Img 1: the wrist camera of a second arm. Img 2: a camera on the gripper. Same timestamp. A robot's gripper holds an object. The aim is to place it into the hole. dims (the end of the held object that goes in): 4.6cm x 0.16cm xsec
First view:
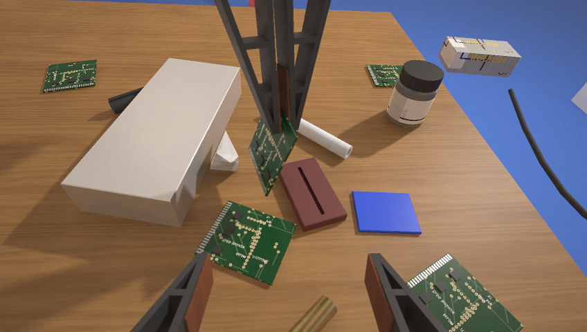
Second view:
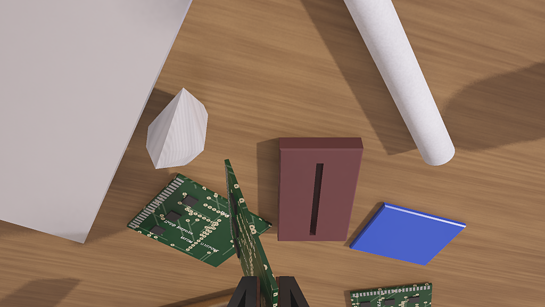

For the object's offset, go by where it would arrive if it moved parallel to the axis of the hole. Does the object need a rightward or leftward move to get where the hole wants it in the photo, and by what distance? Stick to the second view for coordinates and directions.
Rightward, 36 mm

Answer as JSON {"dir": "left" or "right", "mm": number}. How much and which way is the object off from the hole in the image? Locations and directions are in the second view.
{"dir": "left", "mm": 36}

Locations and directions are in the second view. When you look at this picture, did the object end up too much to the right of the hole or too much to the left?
left

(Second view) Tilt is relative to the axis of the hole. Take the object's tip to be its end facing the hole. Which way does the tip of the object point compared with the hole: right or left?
Left

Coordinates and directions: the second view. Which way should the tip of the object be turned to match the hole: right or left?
Right

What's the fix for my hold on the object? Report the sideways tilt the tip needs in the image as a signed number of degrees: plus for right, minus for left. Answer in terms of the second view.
18.6°

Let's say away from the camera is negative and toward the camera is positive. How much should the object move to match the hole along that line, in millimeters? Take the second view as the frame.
-18 mm

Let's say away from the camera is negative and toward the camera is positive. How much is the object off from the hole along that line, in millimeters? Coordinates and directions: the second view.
+18 mm

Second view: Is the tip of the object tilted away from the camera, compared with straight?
No

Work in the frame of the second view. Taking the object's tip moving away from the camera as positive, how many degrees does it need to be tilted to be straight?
3.0°
